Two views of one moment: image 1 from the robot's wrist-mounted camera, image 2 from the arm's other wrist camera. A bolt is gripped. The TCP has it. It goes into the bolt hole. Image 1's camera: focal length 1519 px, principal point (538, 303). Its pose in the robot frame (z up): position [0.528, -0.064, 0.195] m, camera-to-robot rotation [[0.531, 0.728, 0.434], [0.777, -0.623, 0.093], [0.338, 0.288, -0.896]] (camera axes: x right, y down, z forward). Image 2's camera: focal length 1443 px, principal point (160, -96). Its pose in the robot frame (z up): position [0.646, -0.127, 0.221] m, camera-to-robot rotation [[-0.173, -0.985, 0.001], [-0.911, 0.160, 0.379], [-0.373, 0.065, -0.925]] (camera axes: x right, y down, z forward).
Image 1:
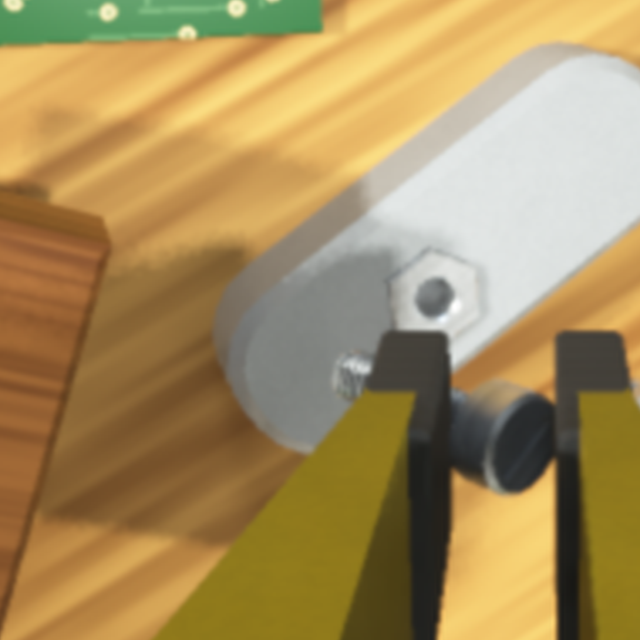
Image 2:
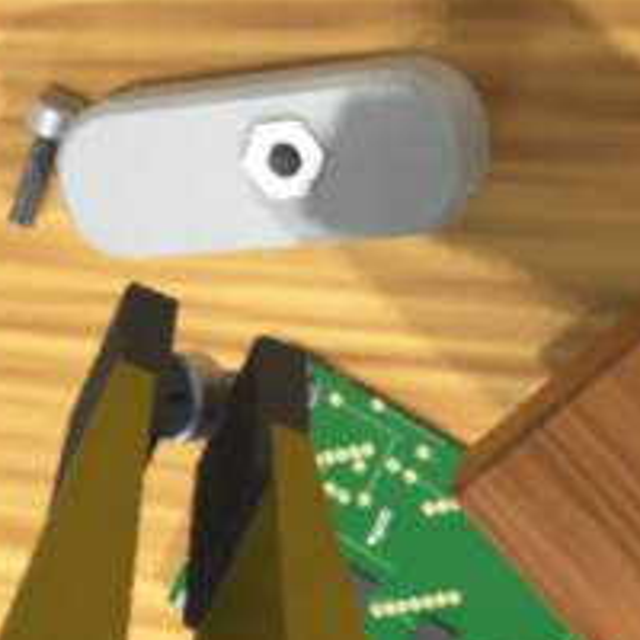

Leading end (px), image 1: (350, 373)
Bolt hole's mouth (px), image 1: (436, 299)
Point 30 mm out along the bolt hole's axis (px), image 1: (511, 377)
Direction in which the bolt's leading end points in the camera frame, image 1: [-0.74, -0.24, 0.63]
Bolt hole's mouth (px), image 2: (283, 160)
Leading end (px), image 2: (304, 386)
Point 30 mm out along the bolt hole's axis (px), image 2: (216, 212)
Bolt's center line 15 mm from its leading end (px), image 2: (217, 393)
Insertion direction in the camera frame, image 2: [0.37, -0.06, 0.93]
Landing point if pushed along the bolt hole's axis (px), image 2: (387, 275)
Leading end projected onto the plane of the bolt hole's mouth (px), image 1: (269, 255)
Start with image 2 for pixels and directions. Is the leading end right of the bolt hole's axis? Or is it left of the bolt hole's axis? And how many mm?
16.0 mm right
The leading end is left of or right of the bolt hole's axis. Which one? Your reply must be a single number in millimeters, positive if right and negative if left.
16.0
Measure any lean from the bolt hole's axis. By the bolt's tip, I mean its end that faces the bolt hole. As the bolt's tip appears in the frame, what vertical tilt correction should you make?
Tip tilted up
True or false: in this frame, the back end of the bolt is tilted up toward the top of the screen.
True
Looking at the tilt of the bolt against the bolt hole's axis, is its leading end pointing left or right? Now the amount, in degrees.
24° right
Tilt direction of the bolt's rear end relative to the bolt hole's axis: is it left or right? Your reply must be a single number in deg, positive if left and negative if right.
24
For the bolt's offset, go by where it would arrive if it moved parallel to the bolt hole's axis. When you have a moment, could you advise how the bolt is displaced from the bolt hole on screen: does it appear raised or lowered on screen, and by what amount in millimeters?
Lowered, 15.6 mm
